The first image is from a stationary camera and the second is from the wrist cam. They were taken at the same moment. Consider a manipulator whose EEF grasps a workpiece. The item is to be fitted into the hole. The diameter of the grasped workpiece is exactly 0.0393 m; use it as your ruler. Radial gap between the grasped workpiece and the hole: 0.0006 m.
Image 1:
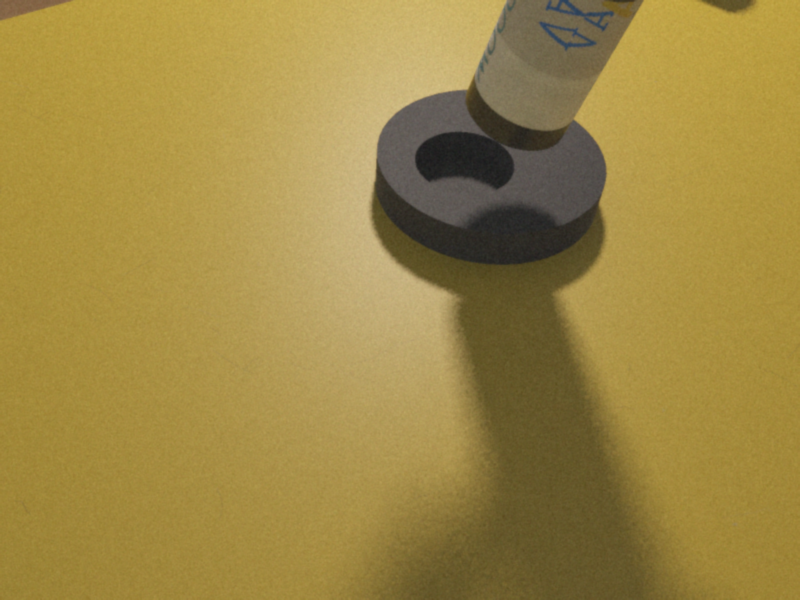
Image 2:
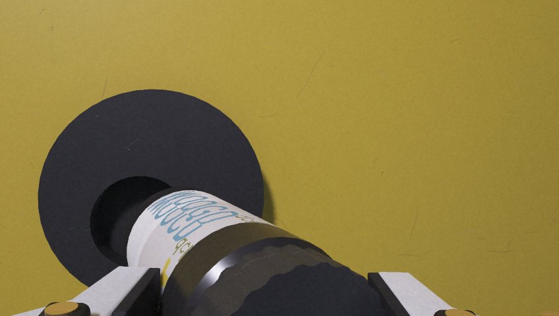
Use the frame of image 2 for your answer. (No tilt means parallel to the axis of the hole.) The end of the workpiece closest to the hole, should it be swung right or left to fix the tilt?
It should be swung right.
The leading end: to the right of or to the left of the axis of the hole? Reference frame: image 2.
right
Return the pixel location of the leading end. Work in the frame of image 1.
[513, 115]
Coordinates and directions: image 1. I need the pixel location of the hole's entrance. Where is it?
[464, 161]
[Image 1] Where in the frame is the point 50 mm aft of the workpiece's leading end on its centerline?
[571, 2]
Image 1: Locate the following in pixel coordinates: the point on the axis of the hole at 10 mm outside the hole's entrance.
[467, 141]
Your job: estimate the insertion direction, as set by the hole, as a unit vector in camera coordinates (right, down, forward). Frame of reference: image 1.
[-0.06, 0.67, 0.74]
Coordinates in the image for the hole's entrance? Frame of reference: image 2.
[140, 222]
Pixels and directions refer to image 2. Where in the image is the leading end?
[178, 238]
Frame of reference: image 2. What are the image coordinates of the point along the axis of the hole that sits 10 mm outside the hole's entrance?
[137, 228]
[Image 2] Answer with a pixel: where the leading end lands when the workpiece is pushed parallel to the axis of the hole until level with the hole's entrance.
[179, 220]
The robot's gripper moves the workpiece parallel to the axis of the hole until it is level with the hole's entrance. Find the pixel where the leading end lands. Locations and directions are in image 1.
[501, 176]
